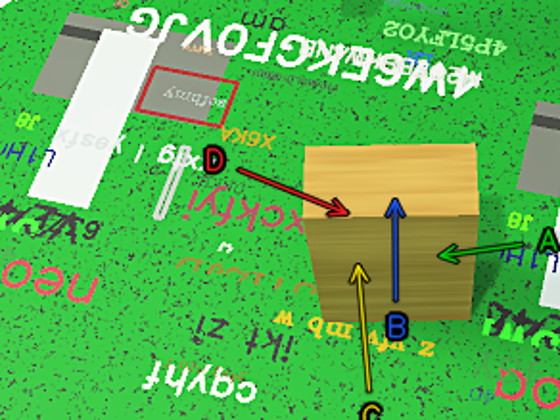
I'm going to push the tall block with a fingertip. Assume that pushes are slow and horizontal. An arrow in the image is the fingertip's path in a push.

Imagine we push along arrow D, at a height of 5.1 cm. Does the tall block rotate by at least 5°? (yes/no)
no
